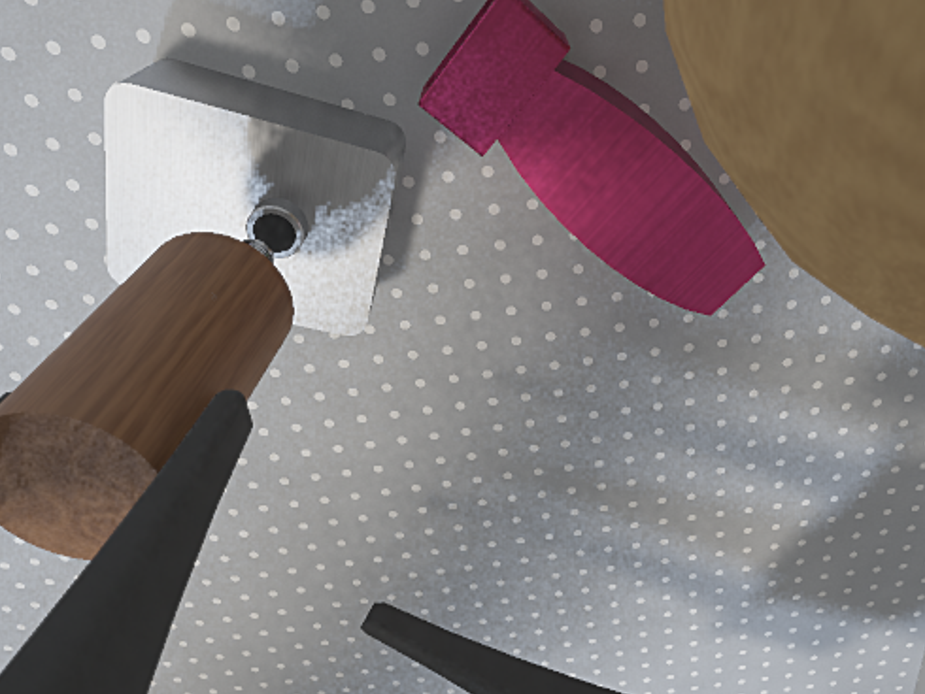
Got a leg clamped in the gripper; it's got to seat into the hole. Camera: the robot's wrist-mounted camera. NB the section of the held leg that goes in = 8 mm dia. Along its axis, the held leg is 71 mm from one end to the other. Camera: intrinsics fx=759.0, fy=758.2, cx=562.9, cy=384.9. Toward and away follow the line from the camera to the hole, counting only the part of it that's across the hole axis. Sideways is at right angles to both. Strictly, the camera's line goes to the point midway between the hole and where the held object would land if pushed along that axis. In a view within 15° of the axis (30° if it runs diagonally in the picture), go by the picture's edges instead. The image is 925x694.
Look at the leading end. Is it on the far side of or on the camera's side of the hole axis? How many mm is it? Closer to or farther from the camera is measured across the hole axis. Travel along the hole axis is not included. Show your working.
Leading end at (255, 255), hole at (274, 233)
Gap along the axis ≈ 10.3 mm
Pushed straight in, it lands at (267, 235)
Its miss has a component of 5.5 px away from the camera
Scale that way ≈ 4.13 px/mm
Offset = 5.5 / 4.13 = 1.3 mm
So: 1.3 mm to the far side

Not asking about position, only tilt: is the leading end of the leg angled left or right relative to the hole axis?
right

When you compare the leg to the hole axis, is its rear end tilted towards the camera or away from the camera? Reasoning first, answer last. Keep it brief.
If it were straight, the leg would be seen about 29° from end-on
It's seen about 32° from end-on
Its rear end leans 32 - 29 = 3° away from the camera, so its leading end points towards the camera
So: away

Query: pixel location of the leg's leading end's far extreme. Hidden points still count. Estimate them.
(247, 269)

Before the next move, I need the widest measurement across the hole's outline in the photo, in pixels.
45

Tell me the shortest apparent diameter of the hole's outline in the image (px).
37

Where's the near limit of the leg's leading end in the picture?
(263, 241)

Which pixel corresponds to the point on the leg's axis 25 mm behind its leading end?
(208, 315)

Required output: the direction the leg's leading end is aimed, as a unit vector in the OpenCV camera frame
[0.00, -0.56, 0.83]

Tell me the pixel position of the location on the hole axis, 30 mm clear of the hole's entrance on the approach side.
(235, 298)

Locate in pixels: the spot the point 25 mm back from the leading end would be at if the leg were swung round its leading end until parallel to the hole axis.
(218, 315)
